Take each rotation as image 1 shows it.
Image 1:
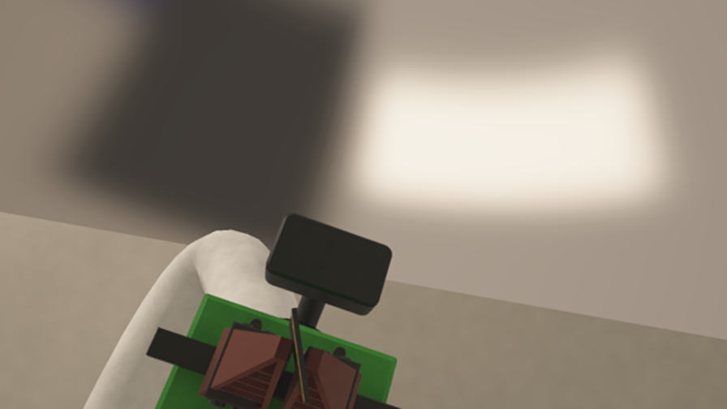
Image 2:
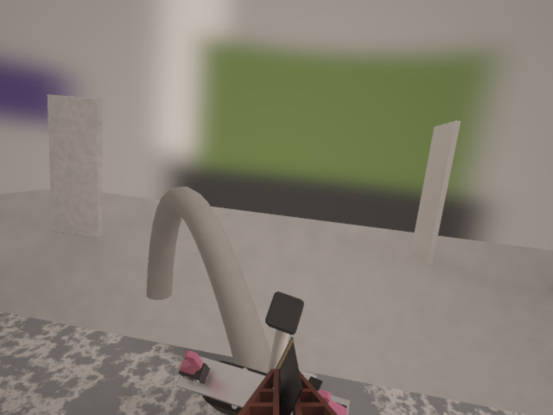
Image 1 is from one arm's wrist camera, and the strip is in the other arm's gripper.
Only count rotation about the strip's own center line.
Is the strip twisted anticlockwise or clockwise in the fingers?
Anticlockwise

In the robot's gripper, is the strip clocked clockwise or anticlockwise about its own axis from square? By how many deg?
28° anticlockwise
